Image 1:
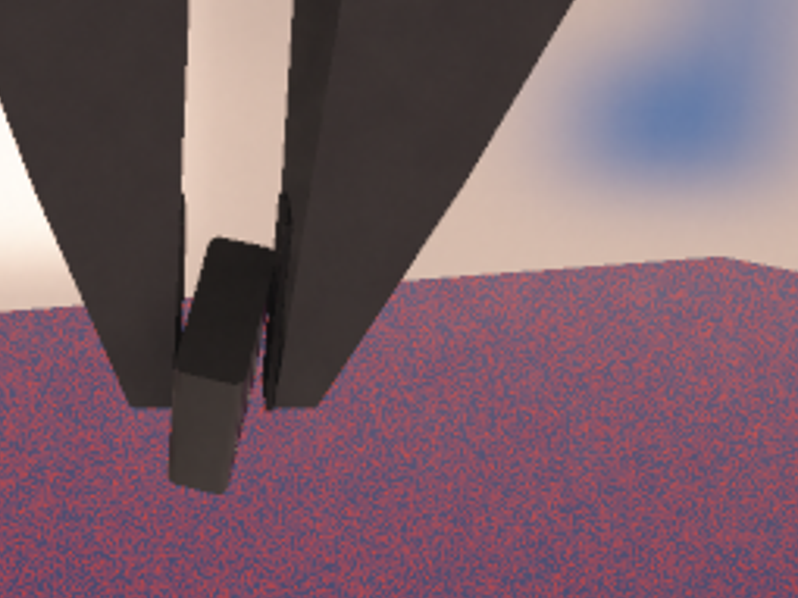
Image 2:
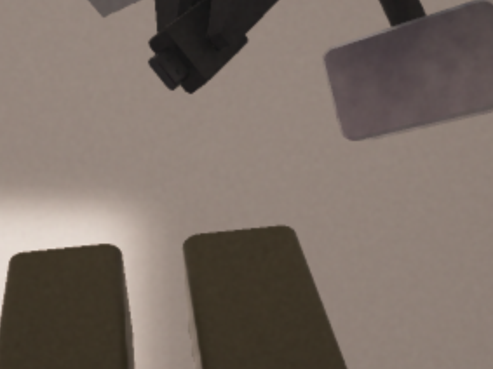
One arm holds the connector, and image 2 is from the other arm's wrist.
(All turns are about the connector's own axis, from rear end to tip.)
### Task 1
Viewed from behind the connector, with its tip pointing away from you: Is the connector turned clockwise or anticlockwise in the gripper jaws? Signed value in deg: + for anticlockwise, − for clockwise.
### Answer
-14
